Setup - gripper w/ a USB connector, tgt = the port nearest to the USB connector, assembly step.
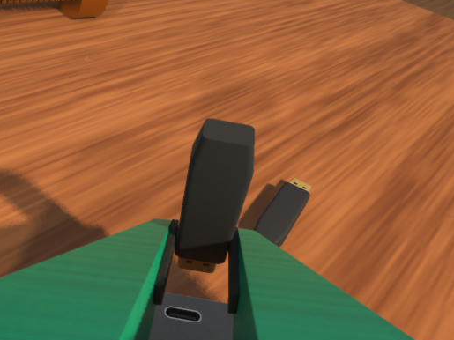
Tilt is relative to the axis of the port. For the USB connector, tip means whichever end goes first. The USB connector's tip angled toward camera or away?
away
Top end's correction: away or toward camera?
away
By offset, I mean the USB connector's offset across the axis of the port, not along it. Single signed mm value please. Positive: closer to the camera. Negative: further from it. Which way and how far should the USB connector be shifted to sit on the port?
-1
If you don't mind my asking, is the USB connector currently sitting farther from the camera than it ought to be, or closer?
closer
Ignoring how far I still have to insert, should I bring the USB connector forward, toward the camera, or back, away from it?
I should bring it back.
